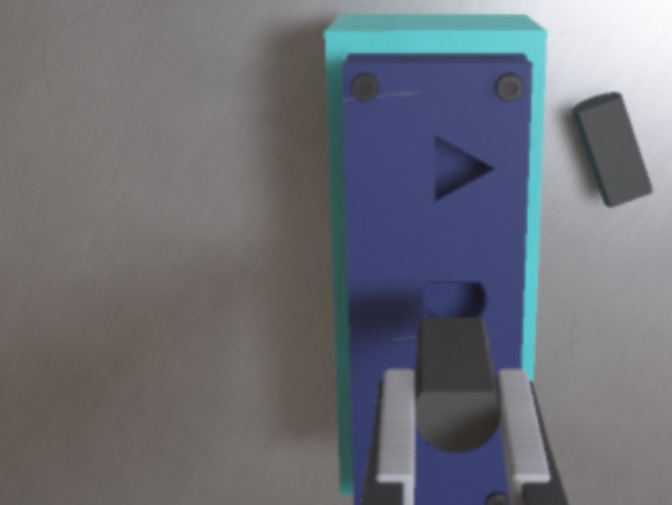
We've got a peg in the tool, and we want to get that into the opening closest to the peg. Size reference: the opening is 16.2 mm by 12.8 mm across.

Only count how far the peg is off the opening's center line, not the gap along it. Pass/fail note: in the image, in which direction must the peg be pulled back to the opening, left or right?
Right

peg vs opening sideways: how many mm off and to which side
1.1 mm, left

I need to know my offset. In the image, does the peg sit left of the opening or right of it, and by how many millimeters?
Left of it, 1.1 mm

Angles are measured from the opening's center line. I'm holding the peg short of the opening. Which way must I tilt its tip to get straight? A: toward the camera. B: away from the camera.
A

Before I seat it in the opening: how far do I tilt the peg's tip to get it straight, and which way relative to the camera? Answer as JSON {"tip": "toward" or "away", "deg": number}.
{"tip": "toward", "deg": 4}

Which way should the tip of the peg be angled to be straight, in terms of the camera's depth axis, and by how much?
Toward the camera, 4°

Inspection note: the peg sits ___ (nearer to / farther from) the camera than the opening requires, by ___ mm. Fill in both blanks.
Nearer to, 3.6 mm

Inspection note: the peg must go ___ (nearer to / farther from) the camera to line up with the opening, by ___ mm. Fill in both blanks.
Farther from, 3.6 mm

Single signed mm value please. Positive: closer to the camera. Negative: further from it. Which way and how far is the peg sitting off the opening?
3.6
